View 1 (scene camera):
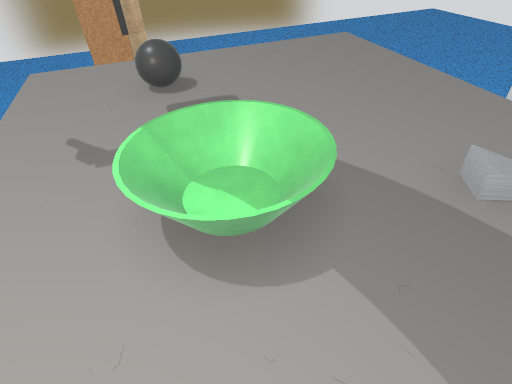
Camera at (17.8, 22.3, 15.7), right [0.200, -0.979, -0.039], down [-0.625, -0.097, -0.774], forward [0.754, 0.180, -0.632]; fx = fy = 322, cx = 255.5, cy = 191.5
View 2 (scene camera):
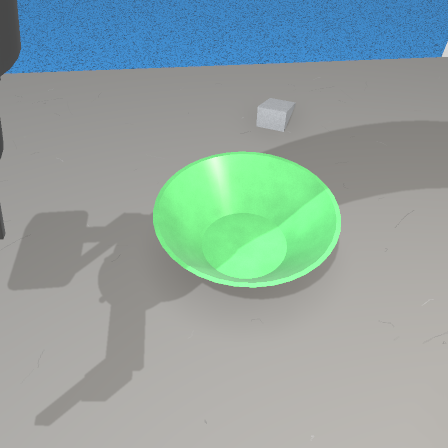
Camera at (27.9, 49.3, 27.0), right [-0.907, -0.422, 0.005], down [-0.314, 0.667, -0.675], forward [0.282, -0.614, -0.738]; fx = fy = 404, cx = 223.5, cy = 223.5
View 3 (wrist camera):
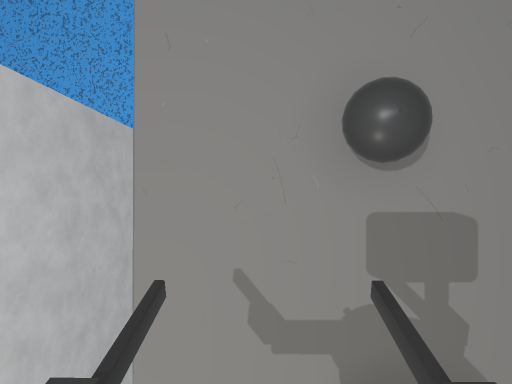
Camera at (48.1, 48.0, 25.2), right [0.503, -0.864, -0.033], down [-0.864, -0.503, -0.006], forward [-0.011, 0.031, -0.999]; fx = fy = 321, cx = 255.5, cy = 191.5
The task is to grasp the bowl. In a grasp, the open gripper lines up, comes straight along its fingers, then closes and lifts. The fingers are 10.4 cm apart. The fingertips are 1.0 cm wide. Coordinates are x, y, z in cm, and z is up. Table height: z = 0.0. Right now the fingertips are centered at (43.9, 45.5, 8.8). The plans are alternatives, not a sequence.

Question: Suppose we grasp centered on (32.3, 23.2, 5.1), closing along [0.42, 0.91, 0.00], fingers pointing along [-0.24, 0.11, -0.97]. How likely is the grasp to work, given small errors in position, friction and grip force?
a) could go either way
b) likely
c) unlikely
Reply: c

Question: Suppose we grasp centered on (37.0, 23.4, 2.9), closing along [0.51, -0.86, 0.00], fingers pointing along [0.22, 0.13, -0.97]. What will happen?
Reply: It swings in the fingers, since they grip too far from its center of mass.
